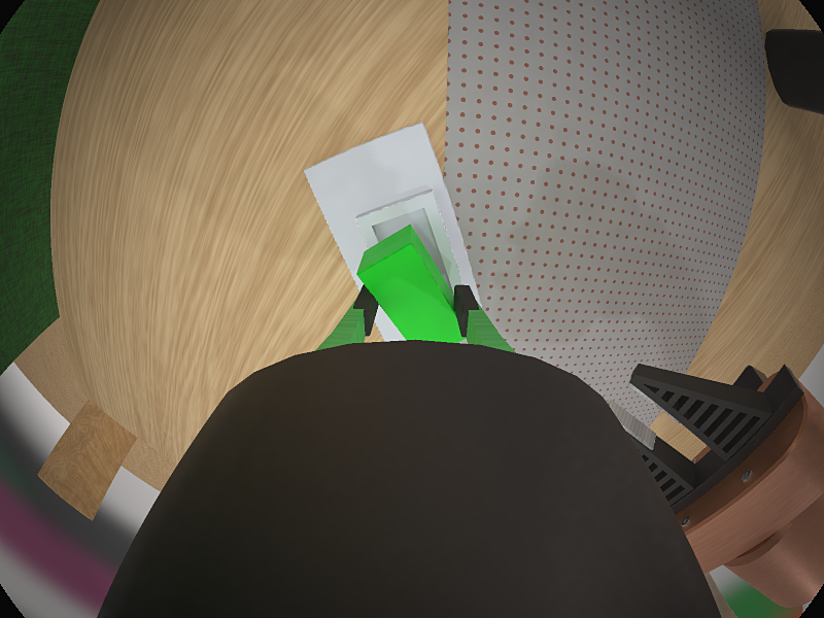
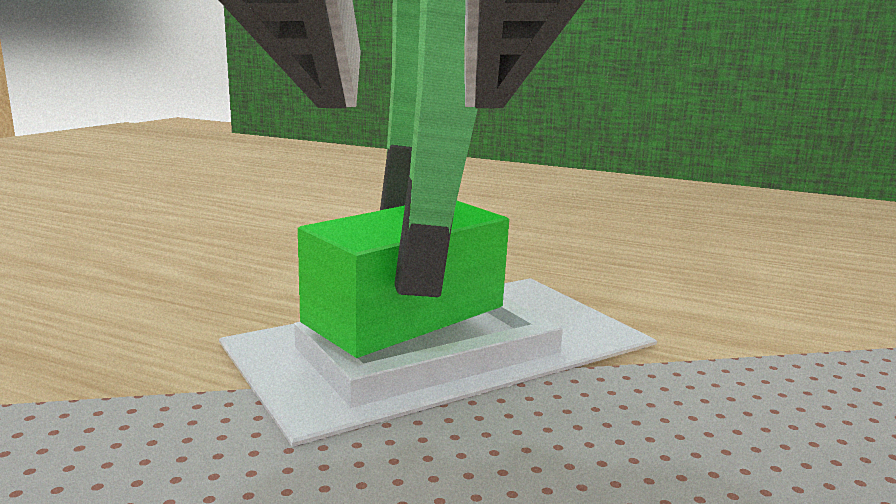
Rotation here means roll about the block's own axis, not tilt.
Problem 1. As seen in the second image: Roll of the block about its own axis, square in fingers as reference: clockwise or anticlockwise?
Anticlockwise

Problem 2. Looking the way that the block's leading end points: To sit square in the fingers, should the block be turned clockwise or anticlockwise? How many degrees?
Clockwise, 31°
